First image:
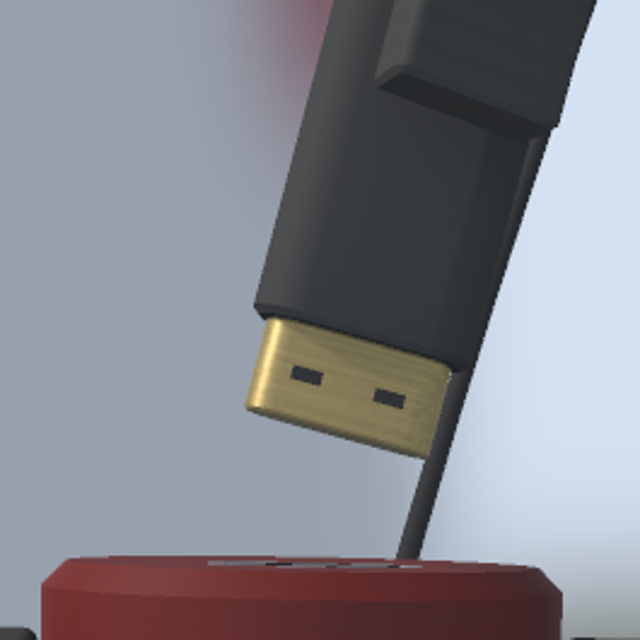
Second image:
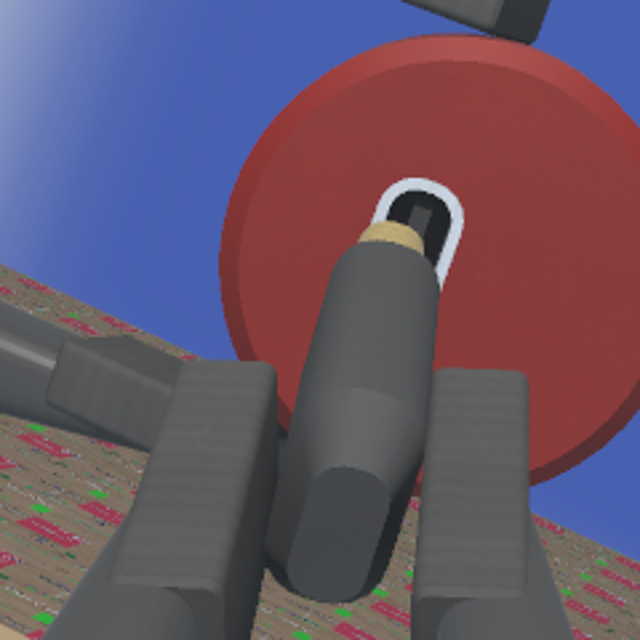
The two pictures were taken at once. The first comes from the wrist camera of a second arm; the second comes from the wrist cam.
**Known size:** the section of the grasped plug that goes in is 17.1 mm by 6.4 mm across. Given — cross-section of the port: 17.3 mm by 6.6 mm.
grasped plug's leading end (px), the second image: (375, 300)
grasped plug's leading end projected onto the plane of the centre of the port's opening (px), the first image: (334, 566)
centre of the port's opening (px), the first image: (315, 565)

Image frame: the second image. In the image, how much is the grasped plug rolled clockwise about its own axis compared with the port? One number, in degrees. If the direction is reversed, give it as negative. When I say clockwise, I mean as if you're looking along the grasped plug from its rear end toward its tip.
-3

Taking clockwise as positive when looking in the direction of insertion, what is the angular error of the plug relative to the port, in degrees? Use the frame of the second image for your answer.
-3°
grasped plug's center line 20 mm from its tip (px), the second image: (361, 389)

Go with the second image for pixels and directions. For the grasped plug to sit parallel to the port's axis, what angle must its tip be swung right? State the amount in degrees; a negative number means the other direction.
-1

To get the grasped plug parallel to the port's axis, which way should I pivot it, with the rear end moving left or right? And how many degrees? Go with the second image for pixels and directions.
1 deg right
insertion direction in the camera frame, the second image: [-0.01, -0.23, 0.97]
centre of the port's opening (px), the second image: (400, 271)

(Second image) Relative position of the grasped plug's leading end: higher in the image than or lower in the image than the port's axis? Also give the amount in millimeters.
1 mm lower
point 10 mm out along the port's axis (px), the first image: (316, 455)

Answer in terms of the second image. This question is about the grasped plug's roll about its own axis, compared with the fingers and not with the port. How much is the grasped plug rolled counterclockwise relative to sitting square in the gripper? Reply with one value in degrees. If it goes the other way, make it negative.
-15
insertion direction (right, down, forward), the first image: [-0.02, 0.99, 0.11]
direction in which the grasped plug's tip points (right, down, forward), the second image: [0.02, -0.46, 0.89]
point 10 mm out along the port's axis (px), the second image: (397, 286)

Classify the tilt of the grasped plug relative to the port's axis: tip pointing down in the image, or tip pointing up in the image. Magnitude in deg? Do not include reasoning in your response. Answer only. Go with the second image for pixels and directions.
14 deg up
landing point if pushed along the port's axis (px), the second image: (380, 282)
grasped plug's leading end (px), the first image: (336, 434)

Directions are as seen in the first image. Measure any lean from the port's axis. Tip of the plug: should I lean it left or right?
Right.

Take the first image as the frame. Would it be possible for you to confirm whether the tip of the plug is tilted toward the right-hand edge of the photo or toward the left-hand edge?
It is tilted toward the left-hand edge.
